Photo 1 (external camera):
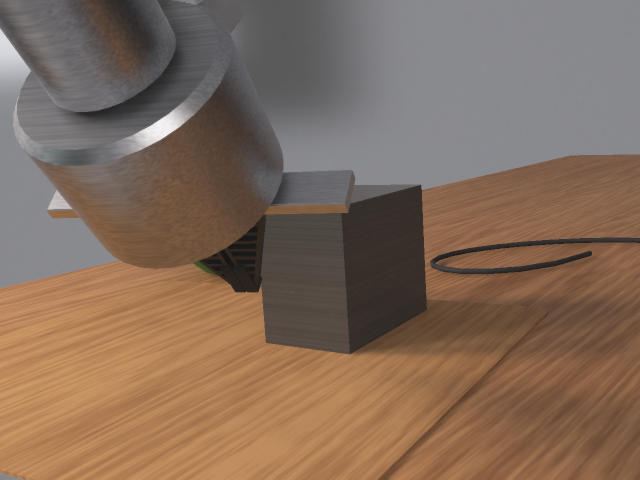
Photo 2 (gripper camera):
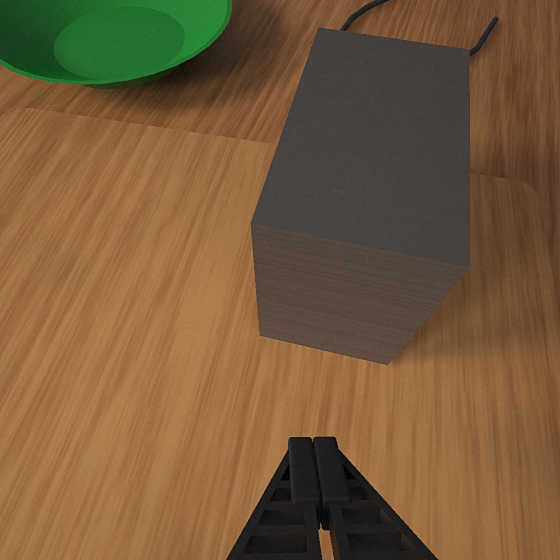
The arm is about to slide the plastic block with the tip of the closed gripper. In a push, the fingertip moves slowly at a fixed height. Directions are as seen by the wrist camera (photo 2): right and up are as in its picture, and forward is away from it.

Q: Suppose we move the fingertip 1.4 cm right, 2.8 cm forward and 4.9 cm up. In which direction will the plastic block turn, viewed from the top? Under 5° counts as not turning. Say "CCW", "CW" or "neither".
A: neither

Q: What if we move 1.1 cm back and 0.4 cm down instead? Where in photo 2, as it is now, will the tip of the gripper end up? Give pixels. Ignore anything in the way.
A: (315, 487)

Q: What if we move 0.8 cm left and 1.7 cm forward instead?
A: (280, 425)

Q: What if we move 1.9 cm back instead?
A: (319, 490)

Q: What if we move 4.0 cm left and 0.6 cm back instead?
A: (149, 460)
